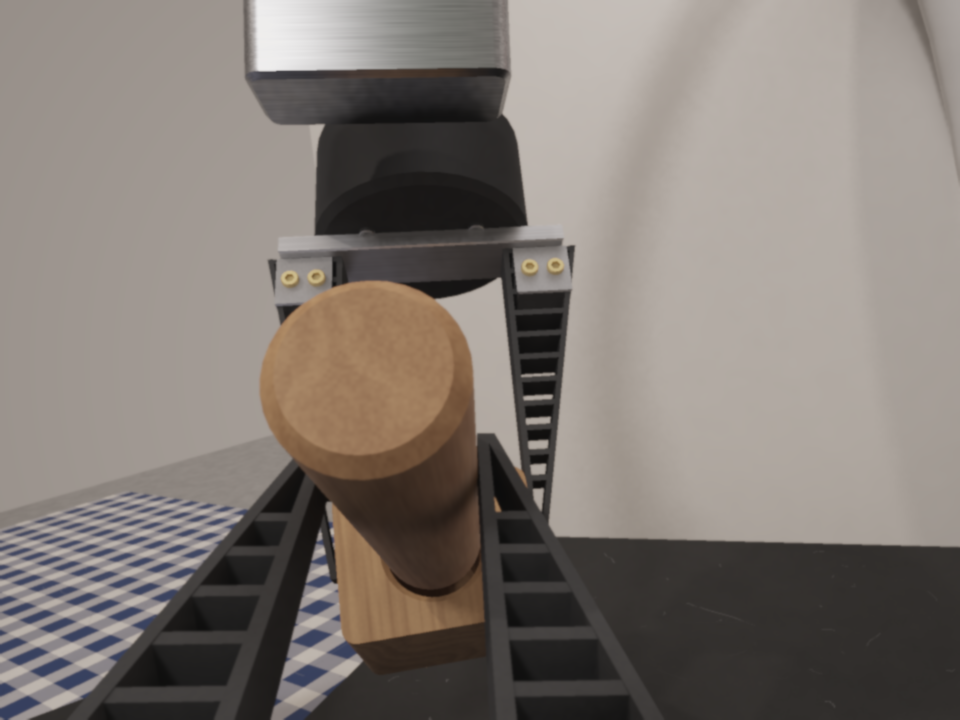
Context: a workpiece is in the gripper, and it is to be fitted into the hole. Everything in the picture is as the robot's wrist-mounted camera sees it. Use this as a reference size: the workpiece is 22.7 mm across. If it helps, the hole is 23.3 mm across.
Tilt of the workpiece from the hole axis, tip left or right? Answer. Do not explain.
right

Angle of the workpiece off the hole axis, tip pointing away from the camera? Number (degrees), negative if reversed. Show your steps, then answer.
Tip at (432, 539)
50 mm back along its center line: (412, 490)
If it were straight, that would be at (421, 460)
The difference has a component of 28.6 px toward the camera
At about 5.43 px/mm, that's 28.6 / 5.43 = 5.3 mm
Its tail end leans asin(5.3 / 50) = 6° that way, so its tip points away from the camera
Final answer: 6

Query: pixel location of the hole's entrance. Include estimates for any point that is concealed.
(433, 546)

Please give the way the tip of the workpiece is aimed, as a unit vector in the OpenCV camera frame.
[0.01, 0.39, 0.92]

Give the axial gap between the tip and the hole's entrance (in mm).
6.5 mm

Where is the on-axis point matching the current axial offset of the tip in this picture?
(432, 539)

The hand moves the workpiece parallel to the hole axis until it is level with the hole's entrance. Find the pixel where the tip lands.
(433, 547)
